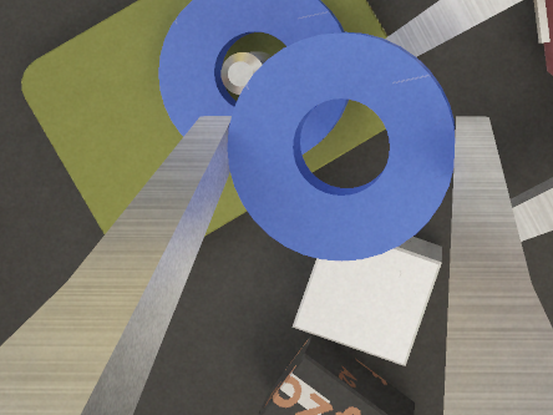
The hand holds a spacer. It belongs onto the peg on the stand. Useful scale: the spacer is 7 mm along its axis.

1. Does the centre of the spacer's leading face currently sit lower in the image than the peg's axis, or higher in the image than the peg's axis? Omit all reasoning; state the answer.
lower

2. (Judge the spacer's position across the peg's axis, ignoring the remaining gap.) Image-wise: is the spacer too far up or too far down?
Too far down

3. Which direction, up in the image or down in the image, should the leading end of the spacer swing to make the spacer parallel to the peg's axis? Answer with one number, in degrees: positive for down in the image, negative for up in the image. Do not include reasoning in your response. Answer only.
2
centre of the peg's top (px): (240, 73)
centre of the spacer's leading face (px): (346, 141)
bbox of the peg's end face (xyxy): [227, 61, 252, 86]
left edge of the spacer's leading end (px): (237, 141)
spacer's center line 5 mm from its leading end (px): (342, 145)
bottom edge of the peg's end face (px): (240, 86)
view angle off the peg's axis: 13 deg
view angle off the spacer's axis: 12 deg
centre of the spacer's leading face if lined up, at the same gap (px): (225, 75)
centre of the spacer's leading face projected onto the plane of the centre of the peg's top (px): (353, 135)
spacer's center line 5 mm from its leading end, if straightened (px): (343, 144)
